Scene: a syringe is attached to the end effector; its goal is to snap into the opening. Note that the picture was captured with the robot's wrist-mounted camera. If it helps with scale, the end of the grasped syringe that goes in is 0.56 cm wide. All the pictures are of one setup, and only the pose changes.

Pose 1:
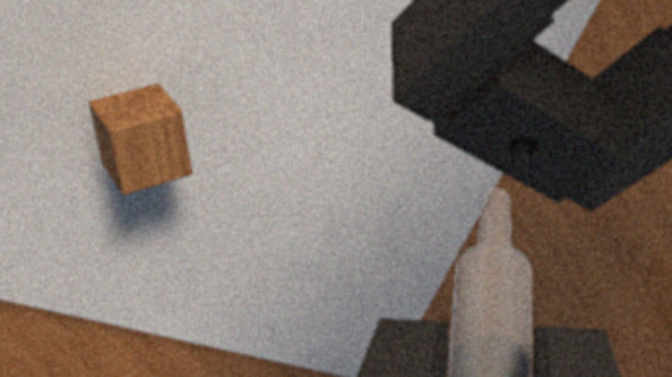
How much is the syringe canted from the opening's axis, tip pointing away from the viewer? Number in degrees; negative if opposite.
12
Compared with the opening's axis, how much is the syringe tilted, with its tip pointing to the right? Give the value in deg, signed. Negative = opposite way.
2
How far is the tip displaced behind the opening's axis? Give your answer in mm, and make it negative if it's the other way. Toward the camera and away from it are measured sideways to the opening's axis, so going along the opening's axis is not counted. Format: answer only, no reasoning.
-6.9
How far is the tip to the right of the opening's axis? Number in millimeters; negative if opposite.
-5.2
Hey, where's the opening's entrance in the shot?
(523, 147)
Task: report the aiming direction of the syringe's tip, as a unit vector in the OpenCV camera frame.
[0.10, -0.65, 0.75]
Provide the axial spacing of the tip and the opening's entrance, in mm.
16.5 mm

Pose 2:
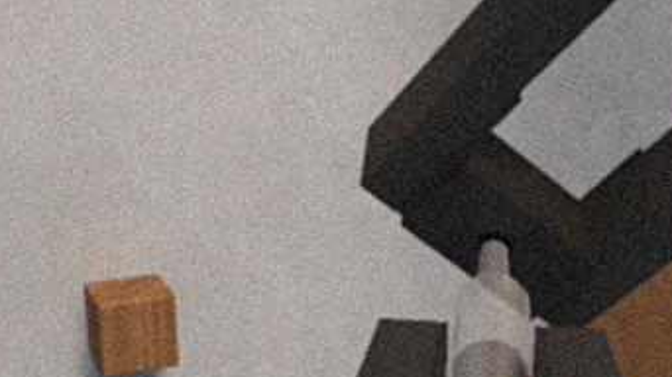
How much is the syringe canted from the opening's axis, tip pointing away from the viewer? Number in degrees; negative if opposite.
9
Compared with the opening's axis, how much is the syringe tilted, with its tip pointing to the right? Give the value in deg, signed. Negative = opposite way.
0
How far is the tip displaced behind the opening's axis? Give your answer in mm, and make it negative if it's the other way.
-0.1
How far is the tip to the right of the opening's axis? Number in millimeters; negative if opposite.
0.2
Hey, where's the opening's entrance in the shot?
(492, 245)
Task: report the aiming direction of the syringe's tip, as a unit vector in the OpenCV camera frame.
[0.10, -0.43, 0.90]
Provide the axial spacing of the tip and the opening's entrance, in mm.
2.1 mm

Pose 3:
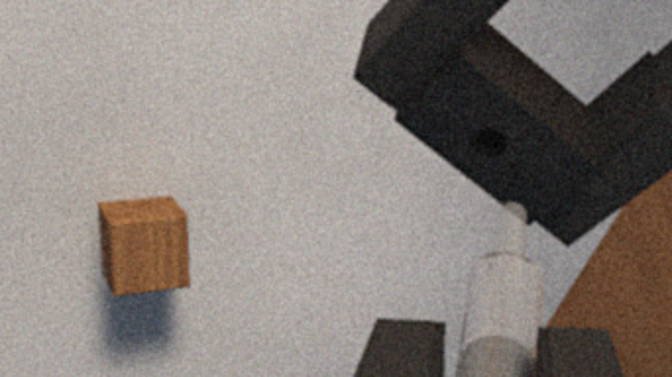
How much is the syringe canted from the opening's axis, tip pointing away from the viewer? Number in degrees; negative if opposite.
0
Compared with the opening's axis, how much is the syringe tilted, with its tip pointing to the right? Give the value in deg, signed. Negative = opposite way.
0
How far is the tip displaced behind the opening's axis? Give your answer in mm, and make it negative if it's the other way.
9.7
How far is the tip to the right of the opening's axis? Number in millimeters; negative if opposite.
5.2
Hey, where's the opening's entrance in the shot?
(489, 143)
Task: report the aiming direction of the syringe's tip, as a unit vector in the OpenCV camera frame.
[0.15, -0.59, 0.79]
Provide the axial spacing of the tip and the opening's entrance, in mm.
5.8 mm

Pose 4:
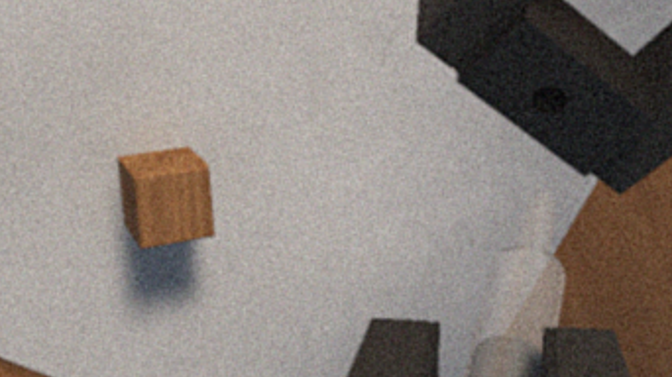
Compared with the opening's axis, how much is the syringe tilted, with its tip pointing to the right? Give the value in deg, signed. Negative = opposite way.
8
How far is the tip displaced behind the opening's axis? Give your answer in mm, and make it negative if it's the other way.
7.8
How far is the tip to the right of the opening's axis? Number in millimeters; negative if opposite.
-1.6
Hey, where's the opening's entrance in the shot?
(549, 100)
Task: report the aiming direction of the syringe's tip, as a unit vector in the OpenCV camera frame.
[0.23, -0.64, 0.74]
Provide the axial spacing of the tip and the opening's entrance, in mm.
17.7 mm

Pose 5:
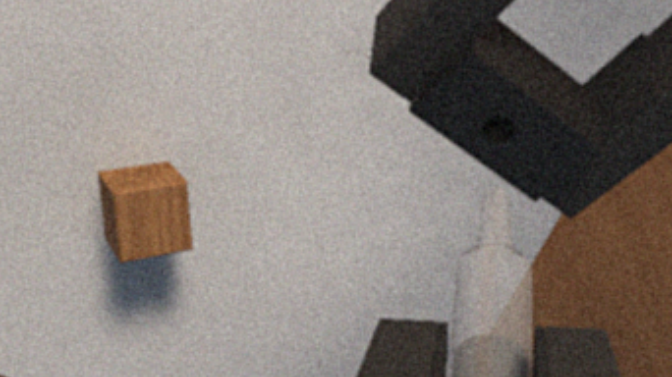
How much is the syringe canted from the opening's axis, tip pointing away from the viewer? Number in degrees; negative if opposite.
0
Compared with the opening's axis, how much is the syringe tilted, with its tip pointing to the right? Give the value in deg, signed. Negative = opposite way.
0
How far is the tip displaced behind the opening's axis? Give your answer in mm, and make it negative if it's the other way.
0.0
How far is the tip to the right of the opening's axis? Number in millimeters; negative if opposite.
0.0
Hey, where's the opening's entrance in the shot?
(498, 129)
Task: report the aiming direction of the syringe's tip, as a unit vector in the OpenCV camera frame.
[0.10, -0.65, 0.75]
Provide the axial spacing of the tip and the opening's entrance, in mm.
18.7 mm

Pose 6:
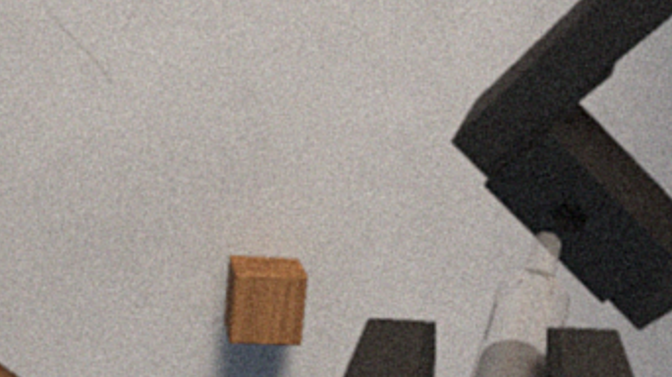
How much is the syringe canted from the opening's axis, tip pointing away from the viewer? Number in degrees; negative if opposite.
2
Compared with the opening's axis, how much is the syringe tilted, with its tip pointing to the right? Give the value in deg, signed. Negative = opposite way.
-5
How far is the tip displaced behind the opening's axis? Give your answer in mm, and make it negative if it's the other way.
-0.4
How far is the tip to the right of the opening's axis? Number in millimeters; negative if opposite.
-1.9
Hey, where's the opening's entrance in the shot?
(569, 217)
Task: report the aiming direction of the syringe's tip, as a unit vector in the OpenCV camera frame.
[0.25, -0.47, 0.85]
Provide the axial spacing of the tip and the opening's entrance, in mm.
11.1 mm

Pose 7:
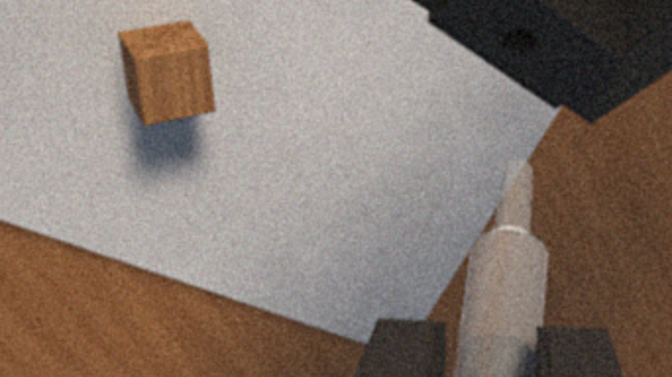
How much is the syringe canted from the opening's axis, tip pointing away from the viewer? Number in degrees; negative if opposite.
1
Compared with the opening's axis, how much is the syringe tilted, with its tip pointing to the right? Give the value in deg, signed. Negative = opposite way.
2
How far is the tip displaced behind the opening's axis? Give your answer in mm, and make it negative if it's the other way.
3.0
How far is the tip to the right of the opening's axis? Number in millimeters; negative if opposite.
1.2
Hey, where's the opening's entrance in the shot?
(519, 40)
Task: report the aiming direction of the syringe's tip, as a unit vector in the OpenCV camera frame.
[0.16, -0.76, 0.63]
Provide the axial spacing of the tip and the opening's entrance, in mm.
27.0 mm

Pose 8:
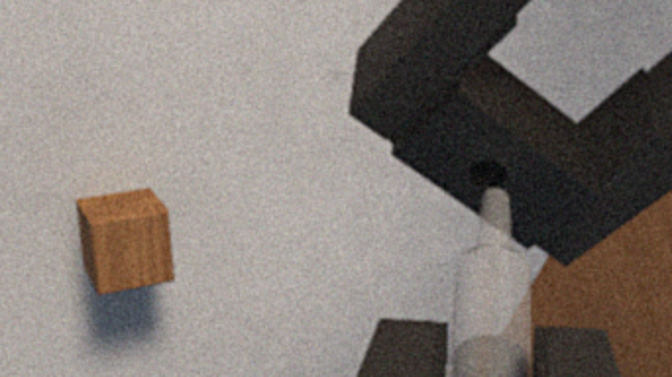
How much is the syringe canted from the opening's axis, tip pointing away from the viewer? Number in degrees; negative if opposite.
0
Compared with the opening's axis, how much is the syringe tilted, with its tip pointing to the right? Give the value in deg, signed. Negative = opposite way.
0
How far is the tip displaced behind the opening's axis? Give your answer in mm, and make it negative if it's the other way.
3.2
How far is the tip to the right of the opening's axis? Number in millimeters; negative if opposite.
1.4
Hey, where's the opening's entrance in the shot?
(487, 174)
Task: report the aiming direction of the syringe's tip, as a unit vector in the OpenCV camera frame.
[0.10, -0.65, 0.76]
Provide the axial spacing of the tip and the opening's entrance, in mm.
2.5 mm
